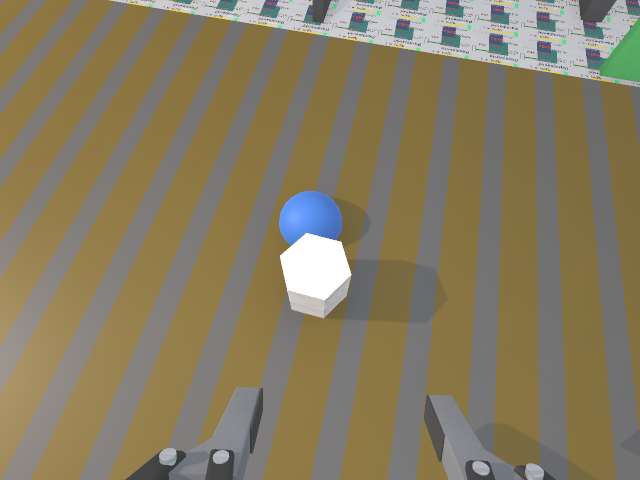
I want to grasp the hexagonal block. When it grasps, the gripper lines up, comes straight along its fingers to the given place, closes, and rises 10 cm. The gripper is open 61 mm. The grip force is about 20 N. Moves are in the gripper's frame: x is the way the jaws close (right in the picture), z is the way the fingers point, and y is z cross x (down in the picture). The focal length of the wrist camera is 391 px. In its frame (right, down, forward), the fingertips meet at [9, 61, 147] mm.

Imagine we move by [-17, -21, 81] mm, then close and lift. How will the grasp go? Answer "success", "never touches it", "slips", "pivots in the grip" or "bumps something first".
success
